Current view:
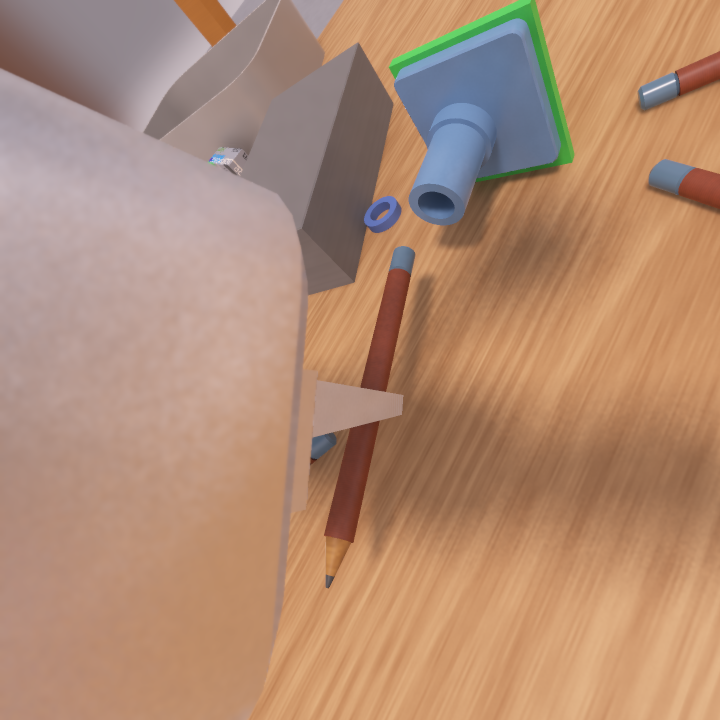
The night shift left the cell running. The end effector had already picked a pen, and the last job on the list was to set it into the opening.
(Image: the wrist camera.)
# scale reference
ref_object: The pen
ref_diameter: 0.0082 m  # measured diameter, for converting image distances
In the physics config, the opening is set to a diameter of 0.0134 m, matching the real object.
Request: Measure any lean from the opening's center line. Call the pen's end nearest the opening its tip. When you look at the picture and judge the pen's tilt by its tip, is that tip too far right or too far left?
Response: The tip is too far left.
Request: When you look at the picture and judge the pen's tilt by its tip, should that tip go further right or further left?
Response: The tip should go further right.
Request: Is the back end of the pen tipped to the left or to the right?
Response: right
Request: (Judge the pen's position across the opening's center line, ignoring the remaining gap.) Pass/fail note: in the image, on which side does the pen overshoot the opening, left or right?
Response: Left
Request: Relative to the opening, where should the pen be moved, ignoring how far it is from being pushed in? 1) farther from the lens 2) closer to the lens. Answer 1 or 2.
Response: 2
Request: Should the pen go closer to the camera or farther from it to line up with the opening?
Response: Closer
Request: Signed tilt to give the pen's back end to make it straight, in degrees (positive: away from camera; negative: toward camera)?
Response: +8°
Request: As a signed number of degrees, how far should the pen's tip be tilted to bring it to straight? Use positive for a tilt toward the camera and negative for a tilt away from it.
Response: +8°
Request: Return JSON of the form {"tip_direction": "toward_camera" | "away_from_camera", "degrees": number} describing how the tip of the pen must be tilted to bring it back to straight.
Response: {"tip_direction": "toward_camera", "degrees": 8}
